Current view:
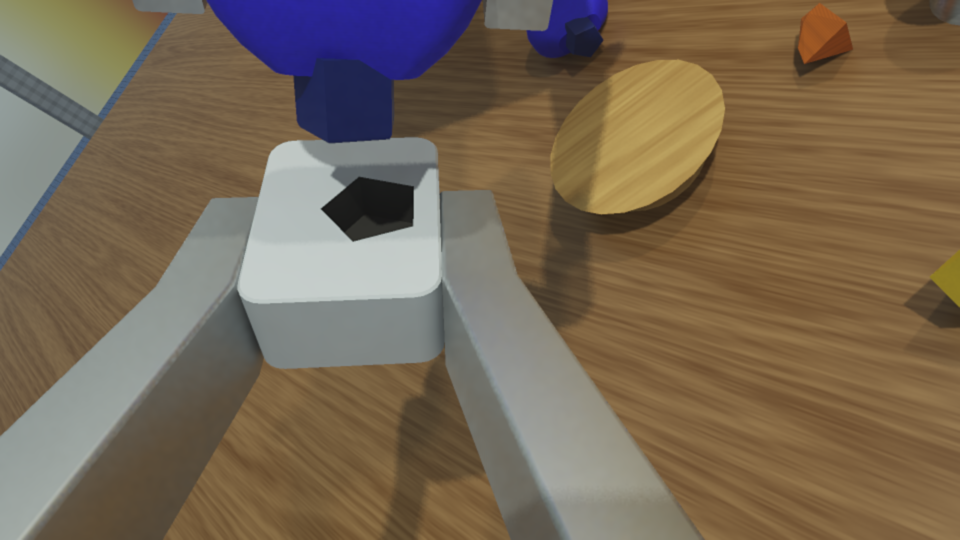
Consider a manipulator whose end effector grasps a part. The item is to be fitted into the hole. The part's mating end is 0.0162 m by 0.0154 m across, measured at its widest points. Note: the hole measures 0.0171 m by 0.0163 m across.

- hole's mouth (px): (372, 207)
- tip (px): (350, 128)
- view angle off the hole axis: 49°
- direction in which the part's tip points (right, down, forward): [-0.06, 0.87, 0.49]
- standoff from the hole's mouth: 14 mm
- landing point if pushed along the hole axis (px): (360, 195)
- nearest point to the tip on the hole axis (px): (362, 140)
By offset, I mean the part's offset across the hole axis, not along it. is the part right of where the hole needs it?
no
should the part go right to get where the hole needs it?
yes
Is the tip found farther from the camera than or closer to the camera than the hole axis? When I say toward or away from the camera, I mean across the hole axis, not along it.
farther
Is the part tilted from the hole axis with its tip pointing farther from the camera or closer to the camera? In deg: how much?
closer, 17°
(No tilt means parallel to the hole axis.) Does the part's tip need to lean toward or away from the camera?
It needs to lean away from the camera.
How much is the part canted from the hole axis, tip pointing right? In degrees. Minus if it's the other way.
-6
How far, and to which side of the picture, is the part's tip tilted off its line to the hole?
6° to the left
